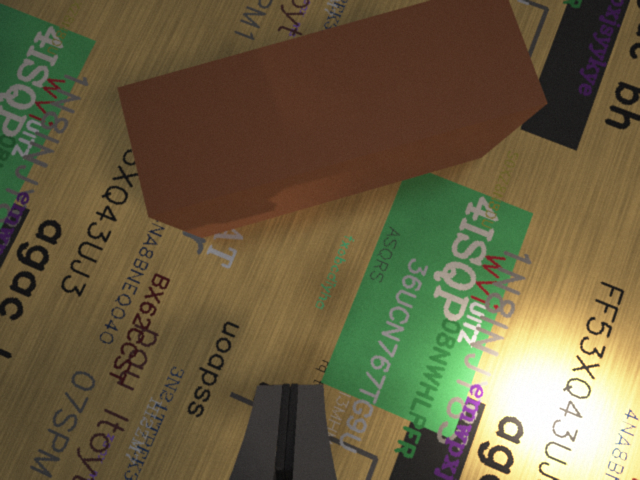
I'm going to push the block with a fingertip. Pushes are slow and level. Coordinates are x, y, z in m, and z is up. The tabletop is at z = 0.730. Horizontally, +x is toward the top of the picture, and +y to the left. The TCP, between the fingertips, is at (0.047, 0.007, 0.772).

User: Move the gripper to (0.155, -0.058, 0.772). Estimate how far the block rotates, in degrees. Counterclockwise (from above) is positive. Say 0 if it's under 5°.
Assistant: 22

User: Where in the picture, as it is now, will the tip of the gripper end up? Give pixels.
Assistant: (508, 27)

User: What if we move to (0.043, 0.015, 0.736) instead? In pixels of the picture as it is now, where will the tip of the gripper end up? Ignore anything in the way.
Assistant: (278, 377)

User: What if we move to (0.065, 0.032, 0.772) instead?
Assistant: (204, 327)
